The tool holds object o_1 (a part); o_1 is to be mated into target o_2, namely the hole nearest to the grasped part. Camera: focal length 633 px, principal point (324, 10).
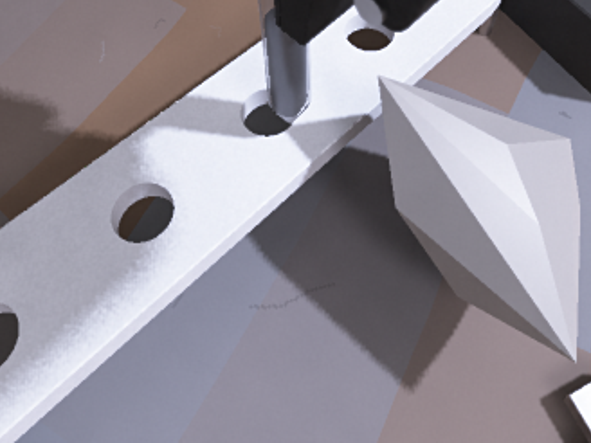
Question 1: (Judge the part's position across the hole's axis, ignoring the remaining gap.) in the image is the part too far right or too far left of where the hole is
too far right
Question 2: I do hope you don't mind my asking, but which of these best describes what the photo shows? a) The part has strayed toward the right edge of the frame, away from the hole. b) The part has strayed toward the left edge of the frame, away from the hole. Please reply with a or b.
a
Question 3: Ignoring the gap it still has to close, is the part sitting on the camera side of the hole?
Yes
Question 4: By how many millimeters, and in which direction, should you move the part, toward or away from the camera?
4.4 mm away from the camera
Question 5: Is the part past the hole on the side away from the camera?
No
